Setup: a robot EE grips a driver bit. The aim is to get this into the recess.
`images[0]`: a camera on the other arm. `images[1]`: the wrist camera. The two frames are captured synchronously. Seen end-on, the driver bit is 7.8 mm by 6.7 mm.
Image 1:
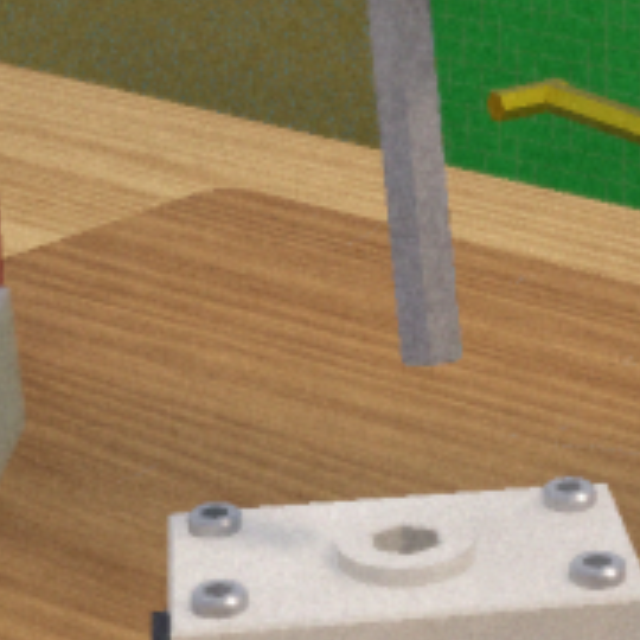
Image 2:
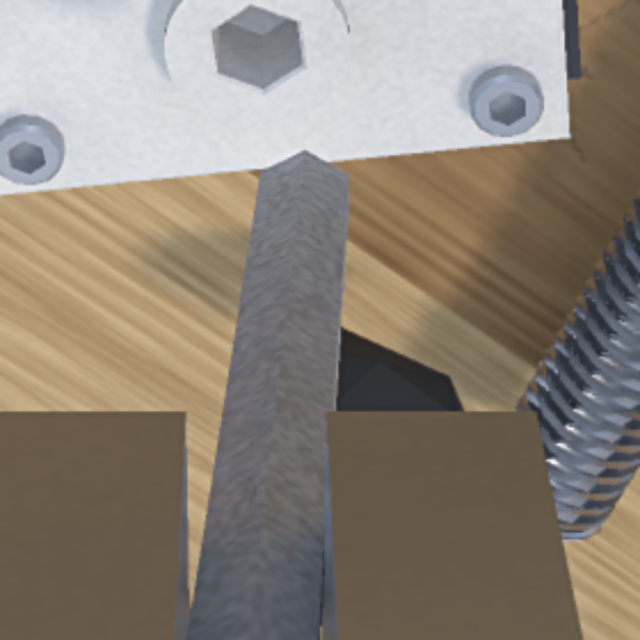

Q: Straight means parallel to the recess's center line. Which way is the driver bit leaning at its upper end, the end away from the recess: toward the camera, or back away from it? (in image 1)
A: Back away from it

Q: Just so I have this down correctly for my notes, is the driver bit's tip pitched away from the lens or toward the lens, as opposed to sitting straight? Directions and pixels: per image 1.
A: Toward

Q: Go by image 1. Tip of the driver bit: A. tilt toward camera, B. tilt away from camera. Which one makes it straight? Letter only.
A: B

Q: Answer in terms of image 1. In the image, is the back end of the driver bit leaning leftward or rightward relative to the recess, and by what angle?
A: Leftward, 4°

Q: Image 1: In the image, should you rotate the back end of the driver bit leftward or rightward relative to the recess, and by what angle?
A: Rightward, 4°

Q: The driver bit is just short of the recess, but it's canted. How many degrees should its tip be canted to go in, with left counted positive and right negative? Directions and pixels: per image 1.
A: +4°

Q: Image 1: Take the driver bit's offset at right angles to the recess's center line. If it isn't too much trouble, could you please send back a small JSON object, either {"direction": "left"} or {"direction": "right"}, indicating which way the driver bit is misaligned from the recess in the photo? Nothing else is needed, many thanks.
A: {"direction": "right"}
